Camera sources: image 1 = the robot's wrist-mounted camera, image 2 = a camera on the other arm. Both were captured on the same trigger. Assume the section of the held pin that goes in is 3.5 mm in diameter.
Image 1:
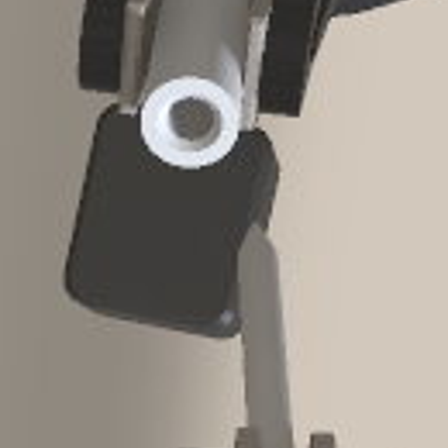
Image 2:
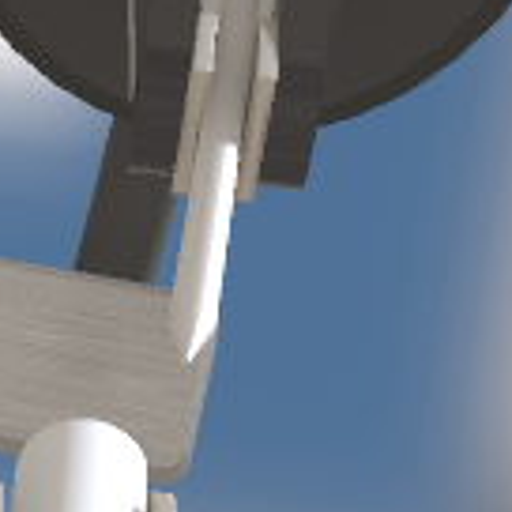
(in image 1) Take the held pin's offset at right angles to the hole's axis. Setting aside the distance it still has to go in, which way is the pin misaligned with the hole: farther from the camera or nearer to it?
Farther

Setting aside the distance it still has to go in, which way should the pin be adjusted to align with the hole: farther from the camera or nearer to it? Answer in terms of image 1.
Nearer

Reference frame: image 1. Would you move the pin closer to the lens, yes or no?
Yes

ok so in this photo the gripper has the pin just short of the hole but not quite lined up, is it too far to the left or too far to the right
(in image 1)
too far to the right

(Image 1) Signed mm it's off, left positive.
-7 mm

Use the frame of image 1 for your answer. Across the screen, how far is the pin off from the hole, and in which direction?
7 mm to the right

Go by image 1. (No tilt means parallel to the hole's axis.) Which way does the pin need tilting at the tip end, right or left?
Right

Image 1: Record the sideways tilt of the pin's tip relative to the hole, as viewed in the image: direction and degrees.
Left, 4°

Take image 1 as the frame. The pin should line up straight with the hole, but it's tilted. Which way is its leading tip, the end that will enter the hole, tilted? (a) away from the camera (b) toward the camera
b
